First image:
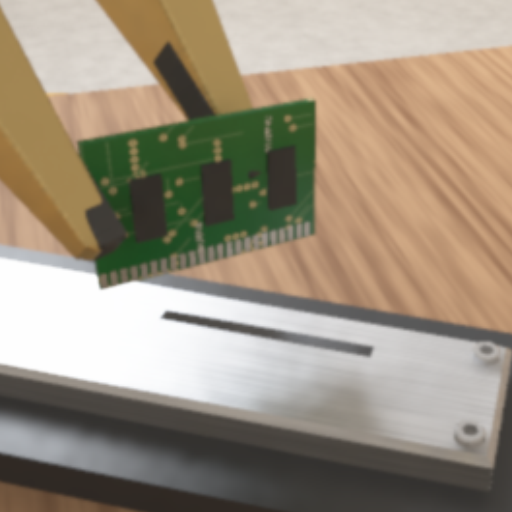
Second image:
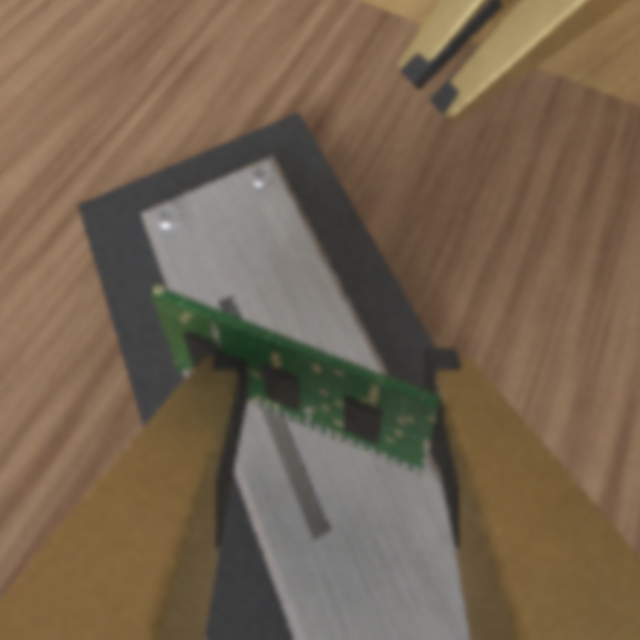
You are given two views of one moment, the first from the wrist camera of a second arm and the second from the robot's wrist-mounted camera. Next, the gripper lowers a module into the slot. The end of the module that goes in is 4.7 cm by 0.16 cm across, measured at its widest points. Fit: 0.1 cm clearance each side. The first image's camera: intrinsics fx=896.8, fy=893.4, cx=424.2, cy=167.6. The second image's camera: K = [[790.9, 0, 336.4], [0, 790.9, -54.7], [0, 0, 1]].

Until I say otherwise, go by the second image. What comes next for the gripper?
Turn the module 42° clockwise, as seen from its top. Shift the module 4.8 mm to the left and 9.6 mm away from the viewer. Then slide it straight in.
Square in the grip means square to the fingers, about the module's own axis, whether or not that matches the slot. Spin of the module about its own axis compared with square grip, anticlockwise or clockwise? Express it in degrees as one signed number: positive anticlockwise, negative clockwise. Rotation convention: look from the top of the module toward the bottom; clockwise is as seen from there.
-21
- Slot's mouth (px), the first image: (265, 332)
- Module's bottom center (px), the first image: (212, 260)
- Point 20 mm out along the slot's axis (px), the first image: (263, 259)
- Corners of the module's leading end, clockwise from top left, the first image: (100, 287), (310, 232), (313, 235), (102, 291)
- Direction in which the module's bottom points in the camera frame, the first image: [-0.06, 0.87, 0.49]
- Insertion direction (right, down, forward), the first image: [-0.06, 0.87, 0.49]
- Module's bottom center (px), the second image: (296, 418)
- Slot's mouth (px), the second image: (269, 404)
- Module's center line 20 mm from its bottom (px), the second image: (292, 376)
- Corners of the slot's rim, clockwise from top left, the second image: (217, 301), (232, 294), (331, 529), (313, 541)
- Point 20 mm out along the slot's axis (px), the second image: (263, 366)
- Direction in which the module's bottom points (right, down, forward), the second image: [0.00, 0.74, 0.67]
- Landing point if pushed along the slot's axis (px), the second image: (300, 452)
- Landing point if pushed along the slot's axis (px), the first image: (217, 330)
